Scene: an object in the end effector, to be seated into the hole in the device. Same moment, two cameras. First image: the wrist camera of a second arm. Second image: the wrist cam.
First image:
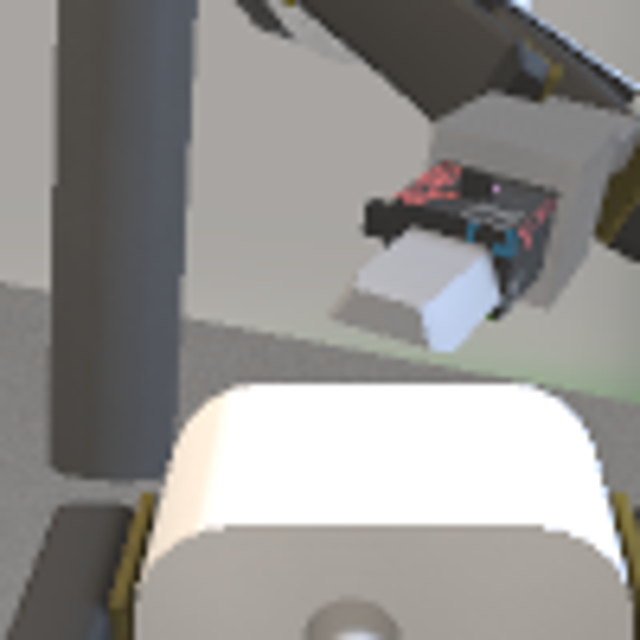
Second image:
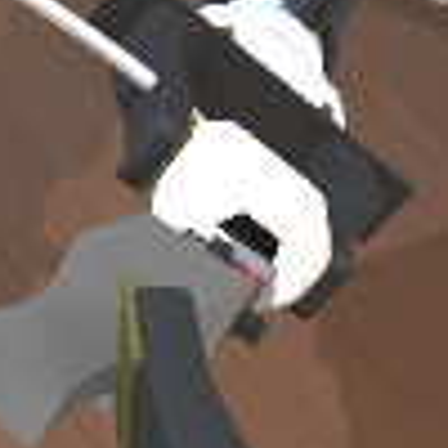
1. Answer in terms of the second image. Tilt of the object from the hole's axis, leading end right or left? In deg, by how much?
17° right

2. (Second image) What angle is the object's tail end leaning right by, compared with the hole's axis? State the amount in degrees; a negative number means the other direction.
-17

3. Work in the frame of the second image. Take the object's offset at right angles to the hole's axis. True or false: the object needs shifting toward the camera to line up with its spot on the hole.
False

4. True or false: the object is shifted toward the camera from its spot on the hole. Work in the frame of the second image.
True

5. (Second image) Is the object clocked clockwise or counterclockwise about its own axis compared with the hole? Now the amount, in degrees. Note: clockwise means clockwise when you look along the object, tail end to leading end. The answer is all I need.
10° counterclockwise

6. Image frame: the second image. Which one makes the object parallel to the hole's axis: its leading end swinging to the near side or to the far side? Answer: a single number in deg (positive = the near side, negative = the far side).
10

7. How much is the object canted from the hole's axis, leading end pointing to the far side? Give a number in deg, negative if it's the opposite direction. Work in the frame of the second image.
10

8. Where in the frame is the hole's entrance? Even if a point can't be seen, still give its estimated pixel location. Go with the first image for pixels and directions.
(357, 480)

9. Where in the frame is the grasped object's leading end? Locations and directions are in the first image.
(384, 316)

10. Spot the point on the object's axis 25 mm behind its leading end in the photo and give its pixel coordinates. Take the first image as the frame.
(464, 243)

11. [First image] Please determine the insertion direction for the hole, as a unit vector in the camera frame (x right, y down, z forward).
[0.00, 0.50, -0.87]

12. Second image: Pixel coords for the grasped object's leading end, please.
(252, 264)

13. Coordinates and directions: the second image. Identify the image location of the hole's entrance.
(252, 236)

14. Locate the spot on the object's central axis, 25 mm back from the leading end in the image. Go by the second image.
(196, 289)

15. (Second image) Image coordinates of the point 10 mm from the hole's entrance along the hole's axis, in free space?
(251, 254)

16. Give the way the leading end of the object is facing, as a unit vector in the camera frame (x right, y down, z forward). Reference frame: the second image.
[0.46, -0.21, 0.86]

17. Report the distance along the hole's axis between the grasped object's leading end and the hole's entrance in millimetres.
26.6 mm

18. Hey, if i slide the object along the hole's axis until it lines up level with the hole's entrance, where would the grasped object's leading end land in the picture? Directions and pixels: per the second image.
(256, 213)

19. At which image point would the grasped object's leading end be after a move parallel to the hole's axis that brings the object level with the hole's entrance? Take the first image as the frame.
(384, 438)

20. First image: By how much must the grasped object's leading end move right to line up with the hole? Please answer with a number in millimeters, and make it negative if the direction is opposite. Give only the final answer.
-2.1

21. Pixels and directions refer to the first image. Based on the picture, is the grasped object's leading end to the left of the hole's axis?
No
